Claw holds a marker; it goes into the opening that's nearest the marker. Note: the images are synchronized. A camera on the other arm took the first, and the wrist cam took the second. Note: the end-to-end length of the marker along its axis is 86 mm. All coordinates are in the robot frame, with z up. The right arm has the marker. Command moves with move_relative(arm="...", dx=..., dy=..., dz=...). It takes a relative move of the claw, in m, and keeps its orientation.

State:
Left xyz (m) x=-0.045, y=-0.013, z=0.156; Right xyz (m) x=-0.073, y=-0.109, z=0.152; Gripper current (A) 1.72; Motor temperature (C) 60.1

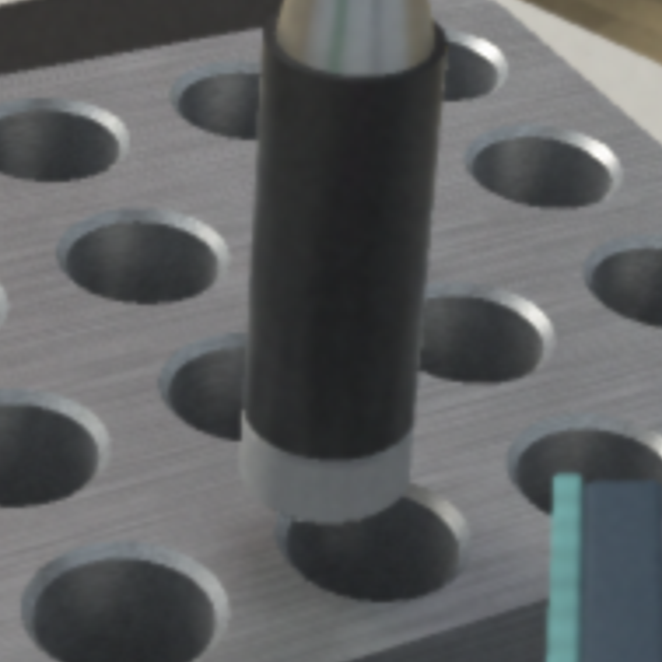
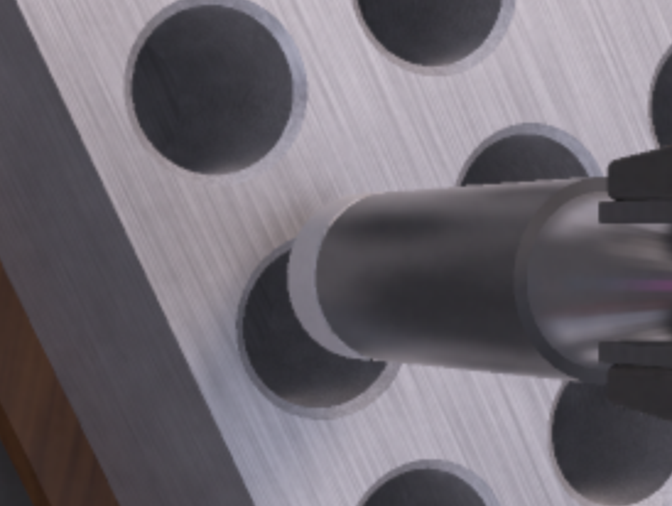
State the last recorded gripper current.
1.72 A

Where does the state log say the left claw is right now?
x=-0.045, y=-0.013, z=0.156
